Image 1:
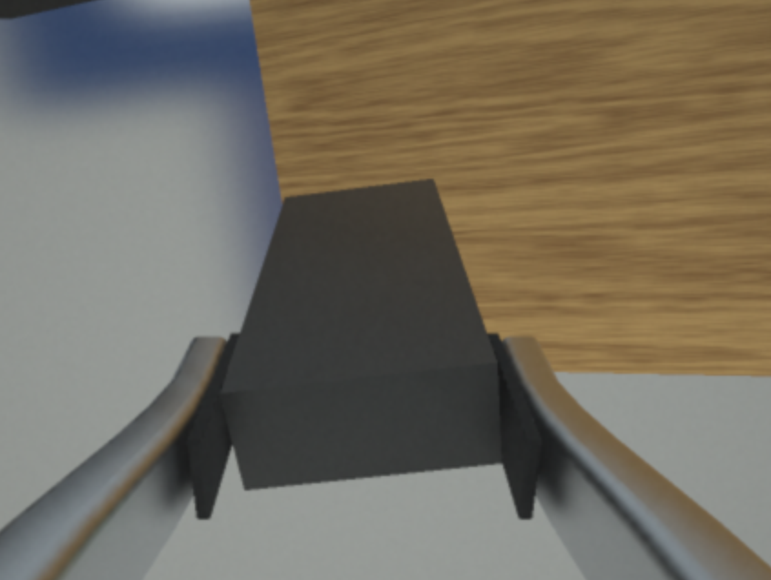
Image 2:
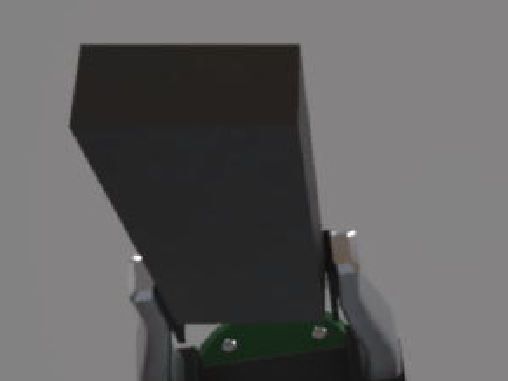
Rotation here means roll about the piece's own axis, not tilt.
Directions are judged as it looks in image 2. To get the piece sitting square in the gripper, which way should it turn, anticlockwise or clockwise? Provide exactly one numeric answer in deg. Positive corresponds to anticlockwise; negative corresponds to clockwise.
+7
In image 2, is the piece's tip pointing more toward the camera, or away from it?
toward
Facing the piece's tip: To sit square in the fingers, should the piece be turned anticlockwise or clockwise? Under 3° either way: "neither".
anticlockwise
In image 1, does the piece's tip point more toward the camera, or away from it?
away
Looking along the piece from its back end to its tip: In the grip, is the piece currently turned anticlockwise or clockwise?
anticlockwise
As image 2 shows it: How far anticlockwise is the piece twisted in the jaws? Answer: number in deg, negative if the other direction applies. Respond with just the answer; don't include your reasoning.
-7
